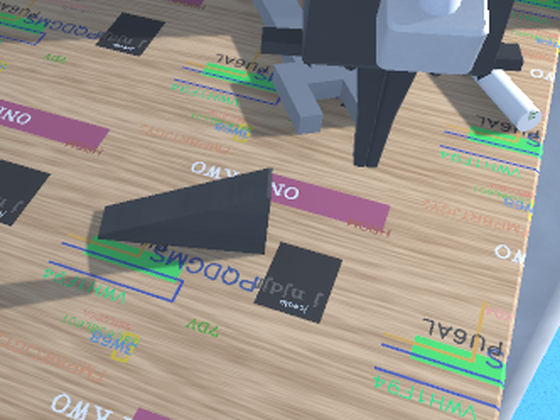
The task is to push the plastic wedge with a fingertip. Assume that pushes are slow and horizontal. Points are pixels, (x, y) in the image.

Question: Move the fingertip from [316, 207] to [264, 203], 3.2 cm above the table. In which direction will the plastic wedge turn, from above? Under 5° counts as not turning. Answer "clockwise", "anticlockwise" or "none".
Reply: none
